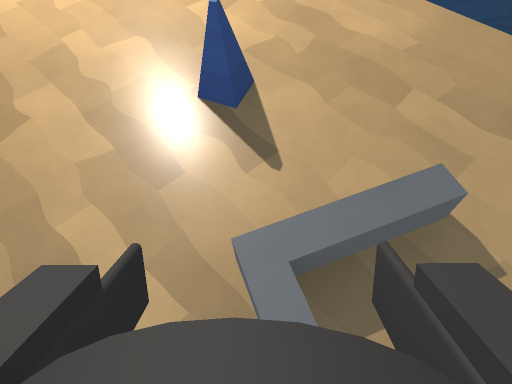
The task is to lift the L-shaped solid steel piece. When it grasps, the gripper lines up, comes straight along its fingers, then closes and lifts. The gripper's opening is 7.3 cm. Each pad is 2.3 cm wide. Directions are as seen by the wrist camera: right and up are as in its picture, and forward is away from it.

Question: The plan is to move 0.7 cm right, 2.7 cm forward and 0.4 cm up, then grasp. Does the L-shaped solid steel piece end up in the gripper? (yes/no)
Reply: no

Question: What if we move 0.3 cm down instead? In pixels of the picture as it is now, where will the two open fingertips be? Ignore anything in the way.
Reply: (145, 282) and (373, 281)

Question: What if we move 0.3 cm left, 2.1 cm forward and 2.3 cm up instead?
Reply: (154, 202) and (345, 200)
